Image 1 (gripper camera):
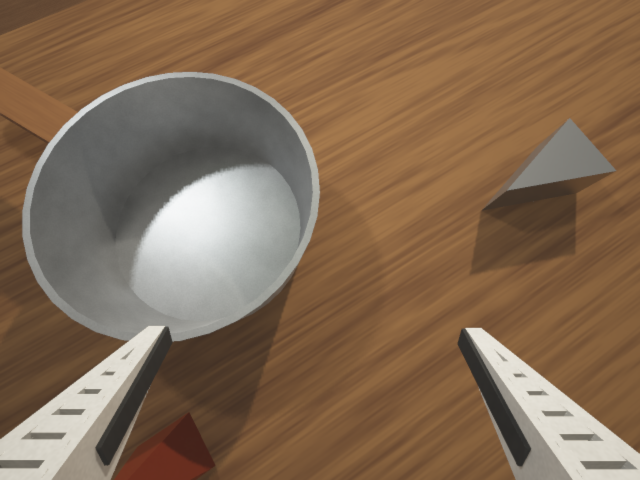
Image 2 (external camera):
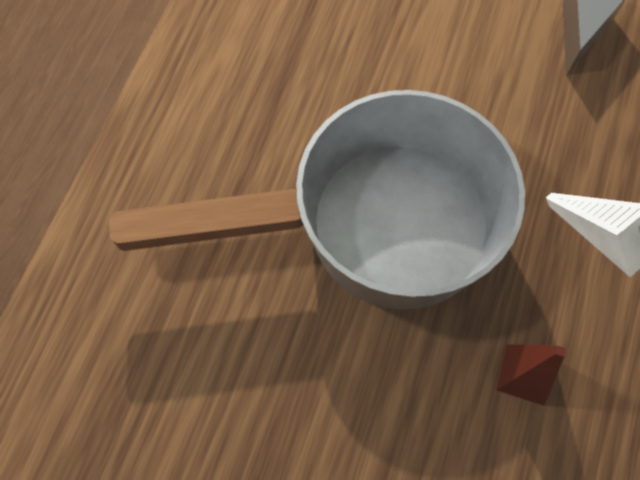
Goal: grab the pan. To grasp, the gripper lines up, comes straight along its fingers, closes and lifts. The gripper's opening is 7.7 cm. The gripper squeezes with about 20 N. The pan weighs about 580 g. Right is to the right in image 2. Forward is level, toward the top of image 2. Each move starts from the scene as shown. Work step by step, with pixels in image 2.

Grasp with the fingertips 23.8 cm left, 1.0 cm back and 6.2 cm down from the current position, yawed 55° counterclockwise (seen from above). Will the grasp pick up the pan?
Open fingertips: [190, 163] and [187, 276]
Their height above the table: 5.7 cm
Way in: clear.
The fingers overlap it by 0.1 cm from their tips.
They meet a corner or a slope.
That's too steep for friction to hold.
Answer: No.

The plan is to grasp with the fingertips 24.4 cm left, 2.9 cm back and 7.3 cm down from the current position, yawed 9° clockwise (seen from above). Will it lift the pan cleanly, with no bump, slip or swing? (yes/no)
Open fingertips: [124, 281] and [234, 225]
Their height above the table: 4.7 cm
Way in: a finger hits the pan at [246, 226].
Answer: no
